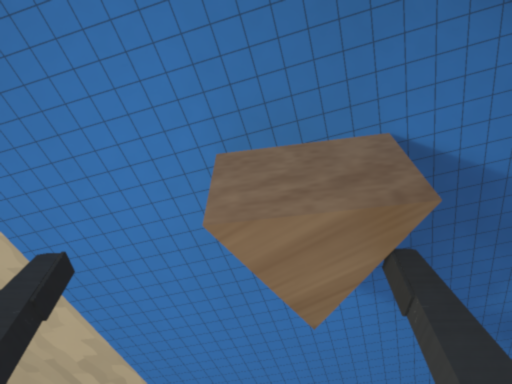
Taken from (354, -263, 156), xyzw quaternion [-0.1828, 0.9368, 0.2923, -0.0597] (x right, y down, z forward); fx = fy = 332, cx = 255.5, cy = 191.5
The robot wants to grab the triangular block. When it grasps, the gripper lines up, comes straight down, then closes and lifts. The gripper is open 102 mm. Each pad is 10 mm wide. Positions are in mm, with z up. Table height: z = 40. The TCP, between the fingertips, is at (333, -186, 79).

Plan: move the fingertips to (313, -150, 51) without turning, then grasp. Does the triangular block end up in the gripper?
No.
